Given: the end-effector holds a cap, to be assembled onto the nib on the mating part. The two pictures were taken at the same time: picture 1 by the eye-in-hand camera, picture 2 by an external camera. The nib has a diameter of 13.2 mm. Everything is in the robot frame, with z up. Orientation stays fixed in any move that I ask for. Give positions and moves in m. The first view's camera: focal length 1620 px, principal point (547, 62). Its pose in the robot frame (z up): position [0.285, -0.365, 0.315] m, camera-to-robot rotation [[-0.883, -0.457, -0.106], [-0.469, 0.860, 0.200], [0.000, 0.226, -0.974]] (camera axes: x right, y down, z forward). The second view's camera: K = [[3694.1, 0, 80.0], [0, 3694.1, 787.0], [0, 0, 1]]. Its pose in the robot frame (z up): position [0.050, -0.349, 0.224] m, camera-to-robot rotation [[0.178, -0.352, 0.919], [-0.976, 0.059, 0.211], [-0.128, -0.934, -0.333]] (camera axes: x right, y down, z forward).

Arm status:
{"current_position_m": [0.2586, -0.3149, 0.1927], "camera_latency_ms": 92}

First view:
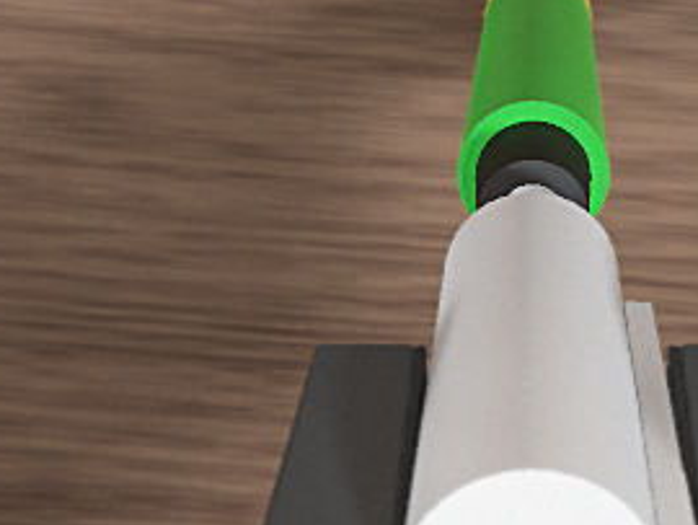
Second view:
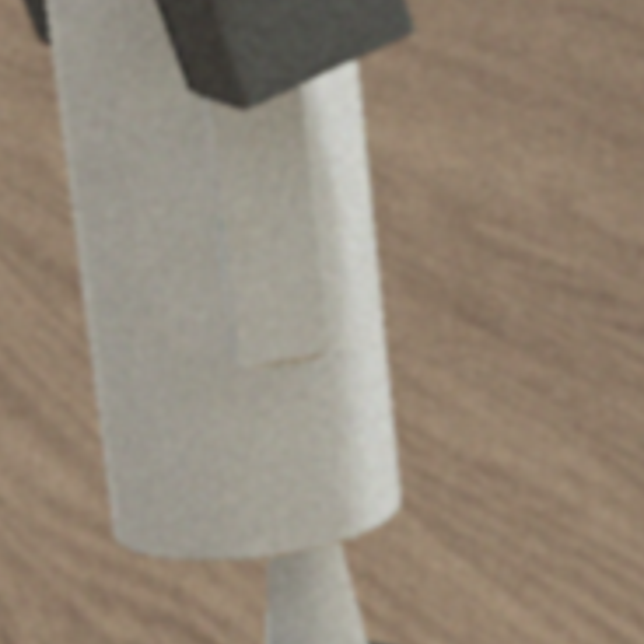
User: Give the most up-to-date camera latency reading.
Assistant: 92 ms
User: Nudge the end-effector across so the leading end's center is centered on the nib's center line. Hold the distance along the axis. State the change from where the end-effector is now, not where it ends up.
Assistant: [0.0013, -0.0024, 0.0000]
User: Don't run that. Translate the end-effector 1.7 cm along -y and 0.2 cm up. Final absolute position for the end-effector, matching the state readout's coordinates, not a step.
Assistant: [0.2586, -0.3319, 0.1947]
